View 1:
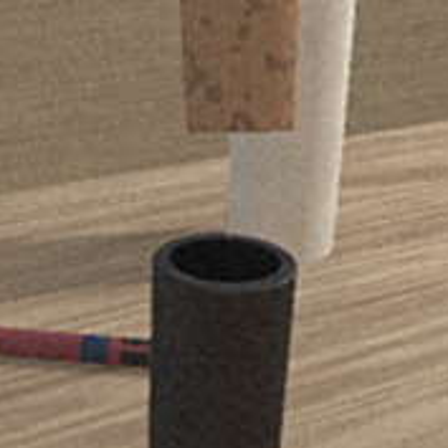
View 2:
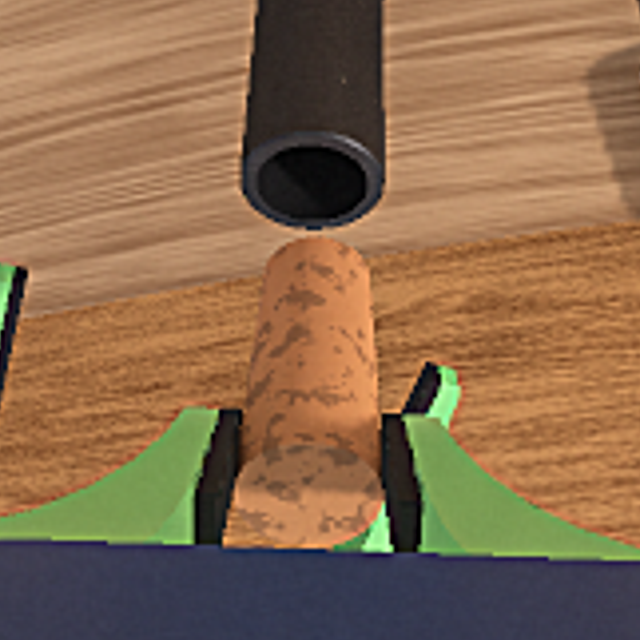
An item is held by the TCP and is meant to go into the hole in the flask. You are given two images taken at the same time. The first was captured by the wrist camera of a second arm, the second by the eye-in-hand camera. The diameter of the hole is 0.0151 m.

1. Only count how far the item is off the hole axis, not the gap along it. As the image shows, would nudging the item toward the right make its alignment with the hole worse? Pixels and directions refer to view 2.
Yes
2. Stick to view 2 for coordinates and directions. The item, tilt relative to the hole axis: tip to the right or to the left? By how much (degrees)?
0.0°
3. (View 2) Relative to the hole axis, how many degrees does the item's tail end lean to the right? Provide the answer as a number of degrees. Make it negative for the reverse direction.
0.0
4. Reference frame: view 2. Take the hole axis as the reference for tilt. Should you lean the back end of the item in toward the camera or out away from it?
away
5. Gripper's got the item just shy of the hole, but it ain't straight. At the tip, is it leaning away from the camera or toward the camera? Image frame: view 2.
Away
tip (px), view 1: (240, 131)
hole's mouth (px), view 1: (225, 259)
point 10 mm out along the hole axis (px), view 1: (229, 185)
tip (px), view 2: (316, 280)
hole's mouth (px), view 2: (311, 184)
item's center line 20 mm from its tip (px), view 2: (312, 382)
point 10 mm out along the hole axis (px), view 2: (309, 240)
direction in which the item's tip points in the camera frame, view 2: [0.02, -0.74, 0.67]
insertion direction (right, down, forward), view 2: [0.03, -0.89, 0.45]
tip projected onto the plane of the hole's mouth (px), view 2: (320, 184)
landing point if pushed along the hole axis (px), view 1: (233, 259)
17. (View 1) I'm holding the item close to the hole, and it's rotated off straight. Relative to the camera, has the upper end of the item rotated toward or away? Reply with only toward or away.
away
